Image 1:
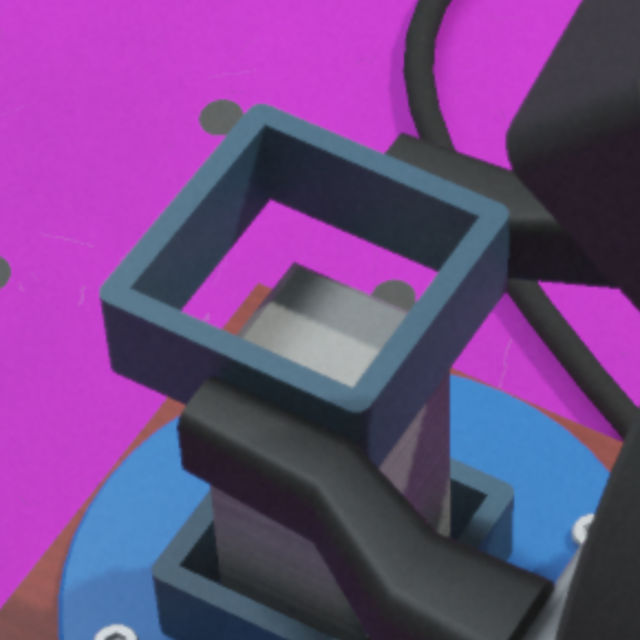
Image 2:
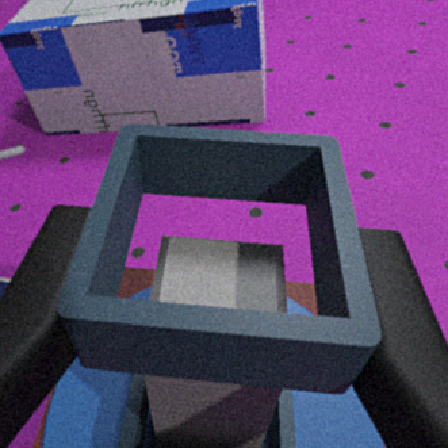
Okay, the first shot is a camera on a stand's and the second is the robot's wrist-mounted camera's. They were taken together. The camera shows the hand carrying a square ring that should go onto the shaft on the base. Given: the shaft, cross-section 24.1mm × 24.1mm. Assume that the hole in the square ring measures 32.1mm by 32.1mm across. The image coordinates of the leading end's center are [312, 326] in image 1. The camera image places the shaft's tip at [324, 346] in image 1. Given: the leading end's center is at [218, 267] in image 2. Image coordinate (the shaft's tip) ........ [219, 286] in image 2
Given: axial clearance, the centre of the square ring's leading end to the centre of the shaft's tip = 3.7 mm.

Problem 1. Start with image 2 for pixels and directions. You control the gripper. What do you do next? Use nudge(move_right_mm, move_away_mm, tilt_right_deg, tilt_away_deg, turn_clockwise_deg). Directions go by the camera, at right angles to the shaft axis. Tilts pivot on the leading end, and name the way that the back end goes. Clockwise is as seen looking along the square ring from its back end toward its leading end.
nudge(0.3, -1.5, 0, 0, 0)
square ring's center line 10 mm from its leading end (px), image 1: [309, 276]
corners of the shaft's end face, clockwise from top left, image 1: [298, 267], [429, 324], [351, 429], [218, 369]
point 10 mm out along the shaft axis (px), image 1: [321, 298]
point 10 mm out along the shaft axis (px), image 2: [221, 252]
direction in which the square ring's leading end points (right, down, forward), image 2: [0.00, 0.72, 0.70]
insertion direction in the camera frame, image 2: [0.00, 0.72, 0.70]
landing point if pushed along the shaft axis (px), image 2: [217, 279]
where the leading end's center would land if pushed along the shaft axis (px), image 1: [313, 343]
